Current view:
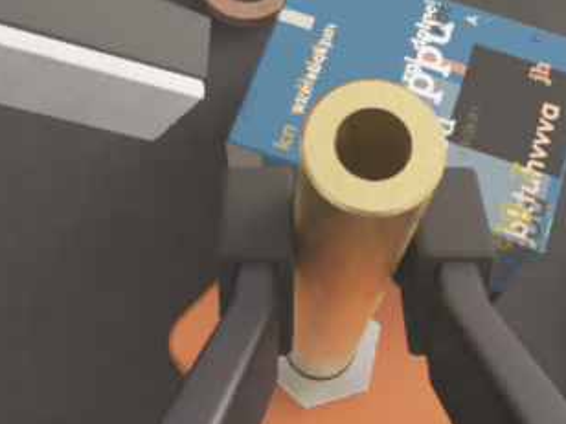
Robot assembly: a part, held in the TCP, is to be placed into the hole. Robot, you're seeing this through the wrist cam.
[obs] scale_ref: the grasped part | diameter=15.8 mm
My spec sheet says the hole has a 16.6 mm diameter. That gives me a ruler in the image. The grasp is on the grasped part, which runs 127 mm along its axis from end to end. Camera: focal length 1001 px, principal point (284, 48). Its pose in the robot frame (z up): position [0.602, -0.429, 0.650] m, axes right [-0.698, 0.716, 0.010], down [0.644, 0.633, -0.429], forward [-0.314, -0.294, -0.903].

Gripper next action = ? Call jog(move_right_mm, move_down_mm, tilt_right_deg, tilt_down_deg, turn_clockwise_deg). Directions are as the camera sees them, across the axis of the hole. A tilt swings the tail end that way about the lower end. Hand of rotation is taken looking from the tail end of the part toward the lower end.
jog(-0.2, 0.2, 0, 0, 0)
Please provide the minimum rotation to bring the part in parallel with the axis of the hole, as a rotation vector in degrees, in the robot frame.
[0, 0, 0]
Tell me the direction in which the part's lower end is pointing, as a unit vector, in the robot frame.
[0.00, 0.00, -1.00]
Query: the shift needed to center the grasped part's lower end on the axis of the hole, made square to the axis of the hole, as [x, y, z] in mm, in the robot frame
[0.2, 0.0, 0.0]
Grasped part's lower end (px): (320, 340)
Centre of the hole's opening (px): (319, 342)
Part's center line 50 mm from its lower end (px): (333, 293)
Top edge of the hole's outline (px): (319, 305)
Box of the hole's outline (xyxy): [283, 305, 356, 380]
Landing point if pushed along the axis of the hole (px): (320, 341)
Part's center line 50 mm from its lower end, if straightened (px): (332, 293)
